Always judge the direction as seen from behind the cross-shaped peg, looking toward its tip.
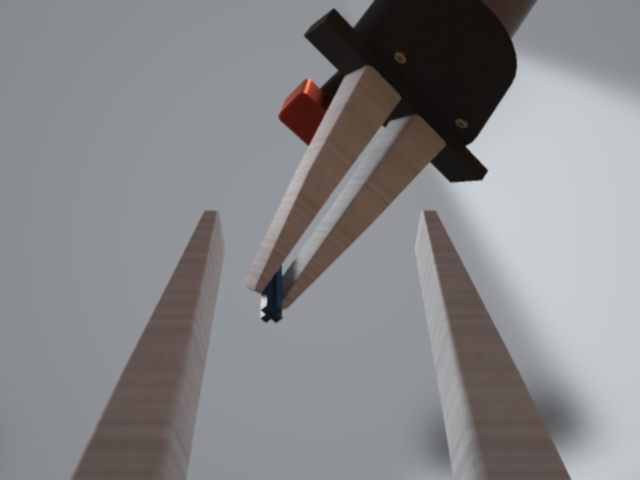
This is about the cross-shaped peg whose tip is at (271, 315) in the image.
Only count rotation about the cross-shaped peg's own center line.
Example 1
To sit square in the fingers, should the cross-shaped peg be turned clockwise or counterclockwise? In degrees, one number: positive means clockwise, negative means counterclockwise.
6
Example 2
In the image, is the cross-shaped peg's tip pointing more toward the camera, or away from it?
toward
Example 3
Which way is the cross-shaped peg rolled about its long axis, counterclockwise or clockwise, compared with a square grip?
counterclockwise
